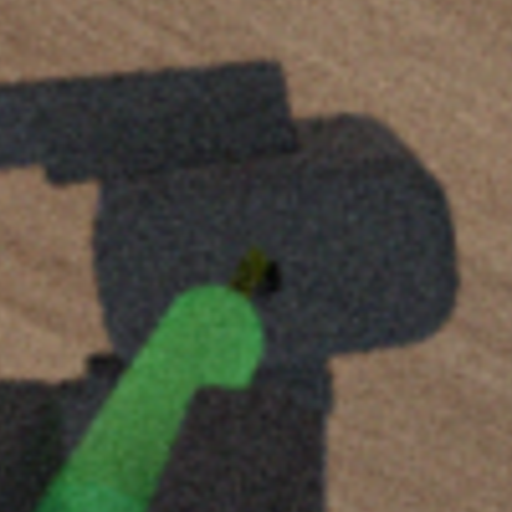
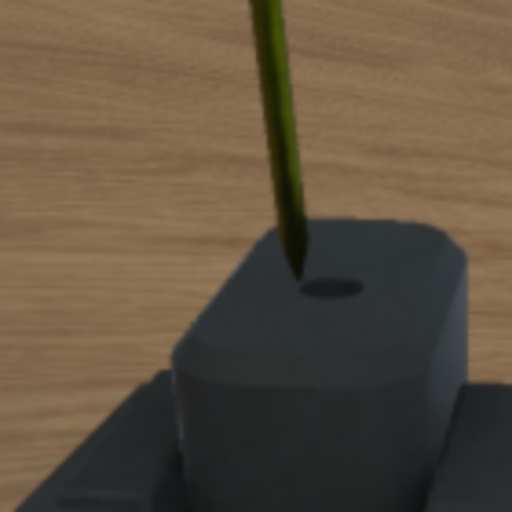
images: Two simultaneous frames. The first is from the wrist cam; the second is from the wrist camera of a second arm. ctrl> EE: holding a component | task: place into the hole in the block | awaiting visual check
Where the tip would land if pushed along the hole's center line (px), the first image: (259, 251)

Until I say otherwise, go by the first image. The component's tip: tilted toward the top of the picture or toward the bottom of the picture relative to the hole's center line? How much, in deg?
Up, 1°

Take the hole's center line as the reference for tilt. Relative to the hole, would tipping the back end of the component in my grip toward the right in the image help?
Yes

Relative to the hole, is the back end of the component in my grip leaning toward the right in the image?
No
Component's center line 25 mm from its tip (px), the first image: (231, 302)
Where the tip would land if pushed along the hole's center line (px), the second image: (299, 283)
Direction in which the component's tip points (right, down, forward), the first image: [-0.01, -0.41, 0.91]
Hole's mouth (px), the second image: (331, 287)
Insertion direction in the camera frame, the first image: [-0.16, -0.39, 0.91]
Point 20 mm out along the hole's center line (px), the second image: (315, 38)
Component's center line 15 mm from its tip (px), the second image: (278, 108)
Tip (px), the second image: (299, 281)
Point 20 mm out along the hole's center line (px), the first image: (268, 317)
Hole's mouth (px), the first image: (258, 279)

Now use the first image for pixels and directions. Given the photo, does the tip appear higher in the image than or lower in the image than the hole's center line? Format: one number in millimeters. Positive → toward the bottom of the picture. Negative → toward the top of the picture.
-2.9

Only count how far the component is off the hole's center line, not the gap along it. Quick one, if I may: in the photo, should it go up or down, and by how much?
Down, 2.9 mm
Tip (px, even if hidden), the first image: (259, 251)

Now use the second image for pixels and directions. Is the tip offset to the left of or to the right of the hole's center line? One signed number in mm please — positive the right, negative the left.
-2.7

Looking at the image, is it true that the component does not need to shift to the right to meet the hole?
No
